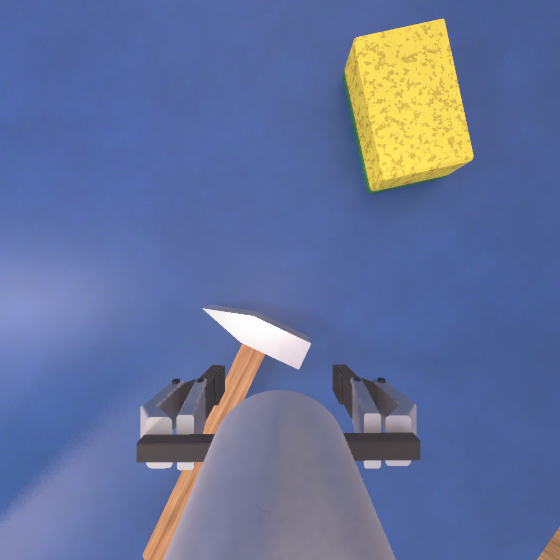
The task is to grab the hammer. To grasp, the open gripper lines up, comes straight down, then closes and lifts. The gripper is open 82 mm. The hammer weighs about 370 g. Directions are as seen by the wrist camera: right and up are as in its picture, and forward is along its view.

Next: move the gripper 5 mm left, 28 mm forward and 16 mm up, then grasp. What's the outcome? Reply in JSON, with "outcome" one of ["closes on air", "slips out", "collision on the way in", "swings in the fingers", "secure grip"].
{"outcome": "secure grip"}
